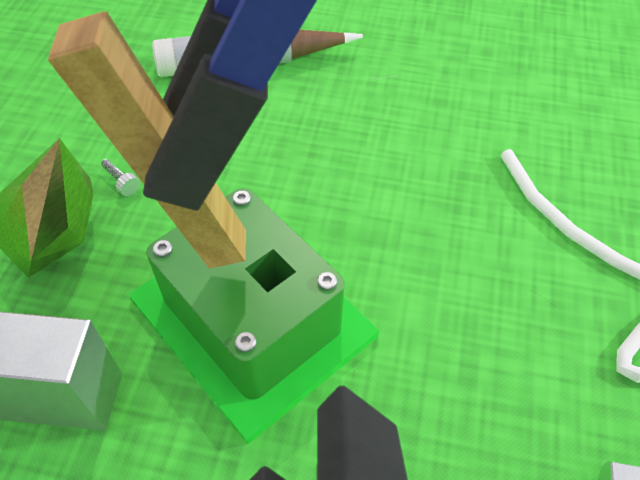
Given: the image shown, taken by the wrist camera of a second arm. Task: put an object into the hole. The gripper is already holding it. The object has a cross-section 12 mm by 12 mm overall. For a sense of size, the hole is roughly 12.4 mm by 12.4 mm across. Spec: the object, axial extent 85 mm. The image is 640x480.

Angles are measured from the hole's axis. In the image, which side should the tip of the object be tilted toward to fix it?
Left
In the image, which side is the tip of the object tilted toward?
Right
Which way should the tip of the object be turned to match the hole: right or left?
Left
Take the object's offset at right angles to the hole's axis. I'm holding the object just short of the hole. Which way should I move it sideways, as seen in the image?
Right.
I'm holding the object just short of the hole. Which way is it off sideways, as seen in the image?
Left.
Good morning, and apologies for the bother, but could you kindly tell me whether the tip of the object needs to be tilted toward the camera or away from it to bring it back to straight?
Away
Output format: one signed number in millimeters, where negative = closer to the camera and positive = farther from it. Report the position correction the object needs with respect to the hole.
-2.4
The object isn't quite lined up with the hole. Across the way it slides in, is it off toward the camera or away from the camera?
away
